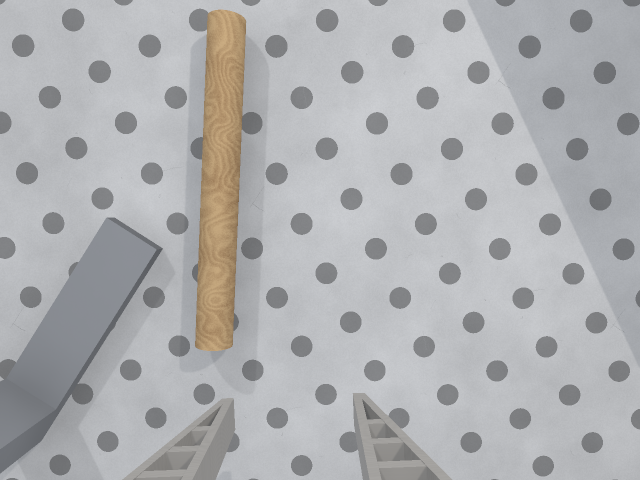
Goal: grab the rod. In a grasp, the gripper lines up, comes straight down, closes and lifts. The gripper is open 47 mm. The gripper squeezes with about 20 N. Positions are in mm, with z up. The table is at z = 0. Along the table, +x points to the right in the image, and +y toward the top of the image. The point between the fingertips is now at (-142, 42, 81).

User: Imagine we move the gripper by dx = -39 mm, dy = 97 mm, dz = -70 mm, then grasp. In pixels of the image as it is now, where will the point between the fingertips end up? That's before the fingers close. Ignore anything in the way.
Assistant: (231, 182)

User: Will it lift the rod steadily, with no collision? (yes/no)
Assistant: yes

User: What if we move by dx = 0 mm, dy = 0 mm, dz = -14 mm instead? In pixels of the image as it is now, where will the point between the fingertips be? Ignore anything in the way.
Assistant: (295, 396)

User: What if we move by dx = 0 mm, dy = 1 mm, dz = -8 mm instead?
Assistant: (295, 401)

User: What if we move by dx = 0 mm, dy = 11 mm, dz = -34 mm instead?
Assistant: (298, 355)

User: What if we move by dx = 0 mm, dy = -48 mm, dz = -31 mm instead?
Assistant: (298, 479)
